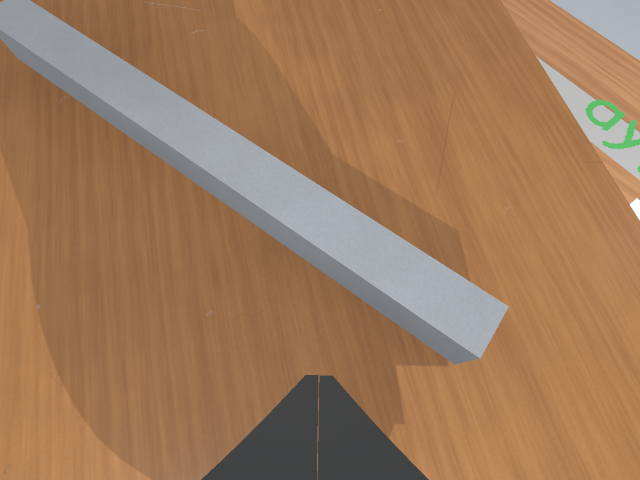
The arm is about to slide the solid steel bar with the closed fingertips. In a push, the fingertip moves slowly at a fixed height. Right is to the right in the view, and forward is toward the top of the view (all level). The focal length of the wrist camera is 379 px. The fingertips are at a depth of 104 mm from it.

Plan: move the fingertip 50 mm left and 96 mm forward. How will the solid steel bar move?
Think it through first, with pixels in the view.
The push goes from [318, 390] to [182, 111].
In the view, it goes mostly up.
The center of mass is at [208, 154]. Projected to the push's height, it's at [209, 158].
The push's line passes through the center of mass.
Pushing up, through the center of mass, slides it with almost no turn.
Answer: It slides along with almost no turn.

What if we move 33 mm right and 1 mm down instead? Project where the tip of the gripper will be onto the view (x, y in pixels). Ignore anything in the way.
[438, 390]

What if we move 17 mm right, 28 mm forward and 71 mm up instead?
[450, 150]
